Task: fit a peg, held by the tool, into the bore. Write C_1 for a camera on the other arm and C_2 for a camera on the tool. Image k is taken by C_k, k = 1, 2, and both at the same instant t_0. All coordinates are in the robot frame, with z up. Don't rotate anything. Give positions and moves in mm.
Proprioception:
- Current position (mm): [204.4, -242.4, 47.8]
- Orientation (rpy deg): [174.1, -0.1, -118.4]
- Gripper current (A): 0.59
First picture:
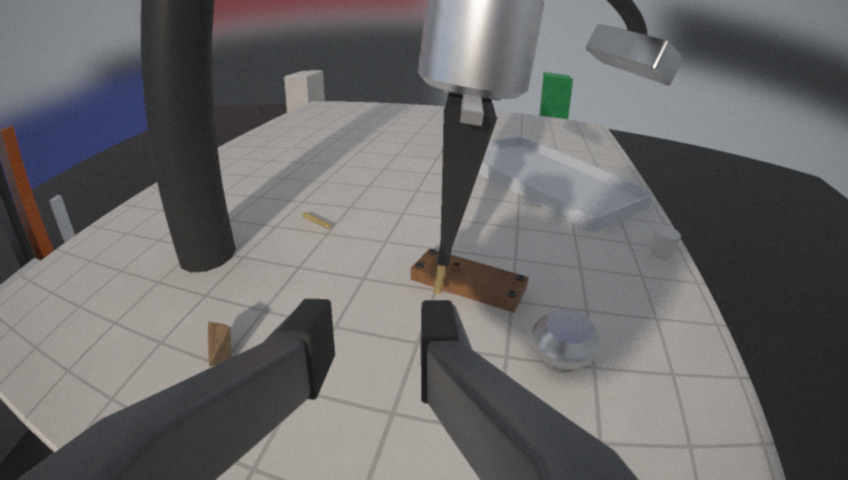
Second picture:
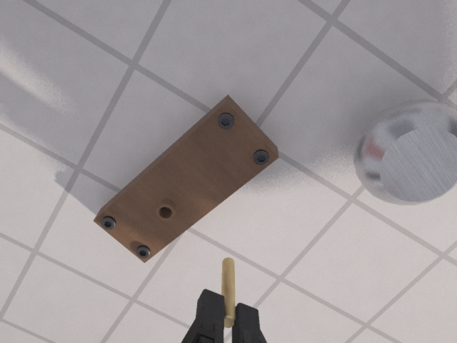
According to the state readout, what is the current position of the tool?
[204.4, -242.4, 47.8]
